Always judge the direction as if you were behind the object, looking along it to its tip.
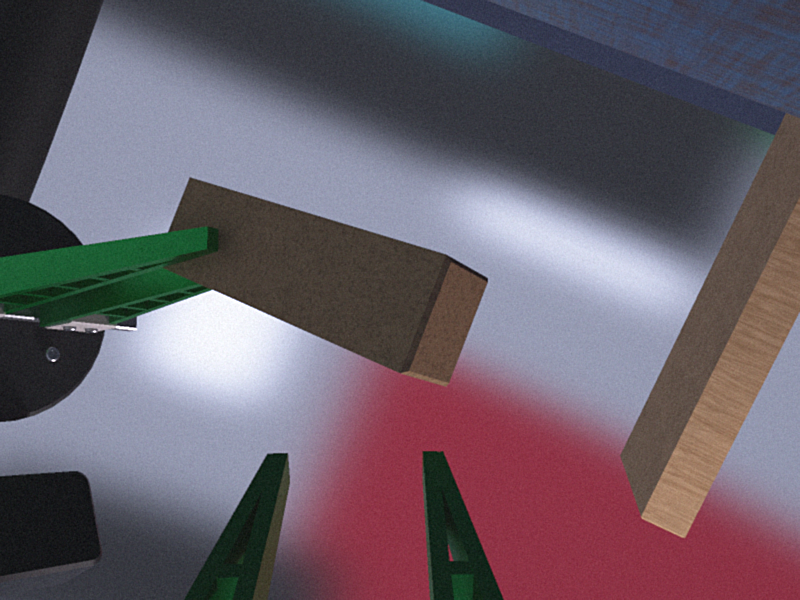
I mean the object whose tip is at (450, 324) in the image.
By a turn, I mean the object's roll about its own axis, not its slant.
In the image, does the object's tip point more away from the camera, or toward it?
Toward

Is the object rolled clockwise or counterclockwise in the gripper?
Counterclockwise
